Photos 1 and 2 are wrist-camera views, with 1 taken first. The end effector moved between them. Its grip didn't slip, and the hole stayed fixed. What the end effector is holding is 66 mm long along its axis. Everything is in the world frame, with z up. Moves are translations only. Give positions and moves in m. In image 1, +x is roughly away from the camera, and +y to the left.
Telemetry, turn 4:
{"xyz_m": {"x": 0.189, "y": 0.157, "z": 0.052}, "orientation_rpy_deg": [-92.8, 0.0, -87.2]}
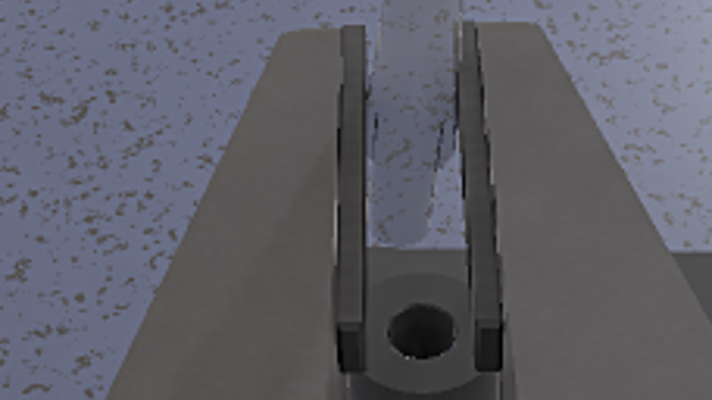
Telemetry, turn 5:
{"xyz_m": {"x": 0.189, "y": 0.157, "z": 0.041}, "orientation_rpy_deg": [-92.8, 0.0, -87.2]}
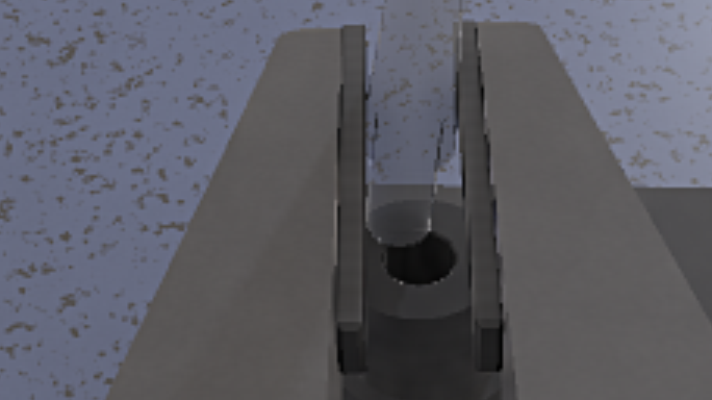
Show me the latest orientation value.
[-92.8, 0.0, -87.2]

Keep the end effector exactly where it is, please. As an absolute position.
{"x": 0.189, "y": 0.157, "z": 0.041}
